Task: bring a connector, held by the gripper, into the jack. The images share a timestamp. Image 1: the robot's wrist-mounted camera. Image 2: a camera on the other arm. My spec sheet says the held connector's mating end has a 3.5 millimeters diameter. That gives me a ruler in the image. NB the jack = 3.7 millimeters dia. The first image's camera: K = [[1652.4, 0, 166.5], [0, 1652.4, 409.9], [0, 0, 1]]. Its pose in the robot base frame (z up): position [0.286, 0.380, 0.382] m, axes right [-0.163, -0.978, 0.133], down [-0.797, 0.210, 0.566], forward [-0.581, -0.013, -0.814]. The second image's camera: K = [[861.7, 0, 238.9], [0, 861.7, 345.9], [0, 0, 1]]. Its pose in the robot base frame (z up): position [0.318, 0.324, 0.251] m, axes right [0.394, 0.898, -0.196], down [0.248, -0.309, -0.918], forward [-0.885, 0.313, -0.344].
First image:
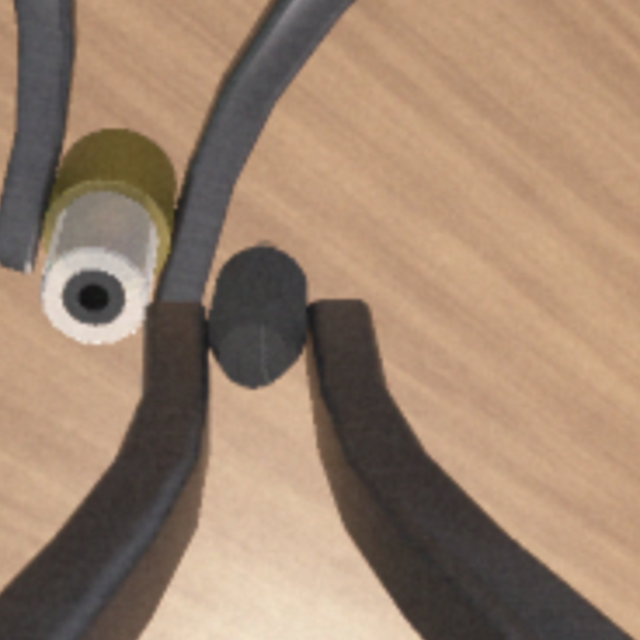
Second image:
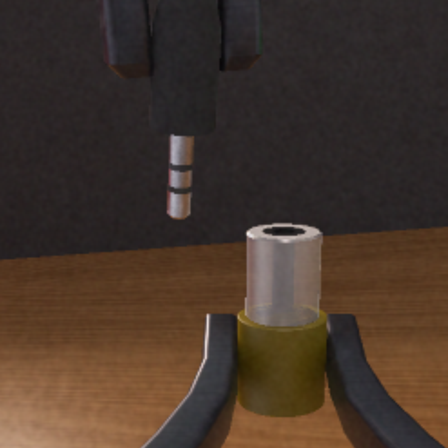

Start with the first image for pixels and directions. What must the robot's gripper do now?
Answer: Tilt the connector's rear end 3° right and 12° away from the camera, pivoting on its tip. Move the connector 18.7 mm left and 10.9 mm away from the camera. Then slide it straight in.

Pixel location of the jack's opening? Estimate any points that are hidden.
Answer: [93, 297]

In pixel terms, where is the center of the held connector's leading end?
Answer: [265, 254]

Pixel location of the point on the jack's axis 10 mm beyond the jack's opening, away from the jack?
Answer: [84, 341]

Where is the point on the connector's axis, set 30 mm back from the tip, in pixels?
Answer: [255, 340]

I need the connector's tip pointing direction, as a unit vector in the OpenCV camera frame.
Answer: [0.09, -0.35, 0.93]

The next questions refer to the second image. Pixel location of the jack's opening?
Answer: [284, 231]

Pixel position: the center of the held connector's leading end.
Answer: [178, 216]

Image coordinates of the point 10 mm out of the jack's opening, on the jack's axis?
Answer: [285, 172]

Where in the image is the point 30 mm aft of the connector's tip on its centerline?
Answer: [187, 10]

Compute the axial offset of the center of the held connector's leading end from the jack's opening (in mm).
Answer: 5.3 mm

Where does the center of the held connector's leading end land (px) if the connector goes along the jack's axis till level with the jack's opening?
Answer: [179, 249]

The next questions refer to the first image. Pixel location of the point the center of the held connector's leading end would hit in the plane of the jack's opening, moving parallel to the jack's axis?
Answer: [266, 233]

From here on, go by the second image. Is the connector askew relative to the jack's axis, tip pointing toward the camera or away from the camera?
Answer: Away

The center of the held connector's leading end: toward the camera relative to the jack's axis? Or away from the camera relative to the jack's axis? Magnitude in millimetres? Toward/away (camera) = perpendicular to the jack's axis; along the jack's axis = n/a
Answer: Toward, 13.4 mm

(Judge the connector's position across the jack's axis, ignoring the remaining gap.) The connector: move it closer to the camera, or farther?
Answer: Farther
